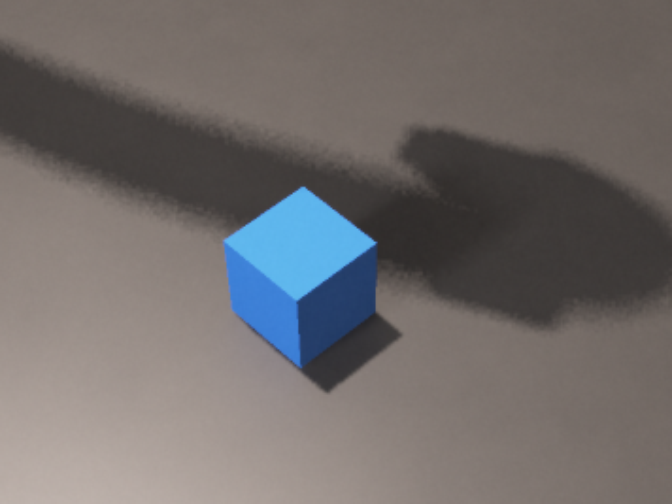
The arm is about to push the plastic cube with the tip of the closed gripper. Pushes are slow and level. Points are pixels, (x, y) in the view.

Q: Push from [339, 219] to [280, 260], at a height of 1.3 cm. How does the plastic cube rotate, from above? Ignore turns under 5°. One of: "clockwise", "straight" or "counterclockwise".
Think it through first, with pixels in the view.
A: In the view, it goes mostly left.
The center of mass is at [302, 277]. Projected to the push's height, it's at [302, 291].
The push's line passes above the center of mass.
Pushing left, above the center of mass, turns it counterclockwise.
Answer: counterclockwise
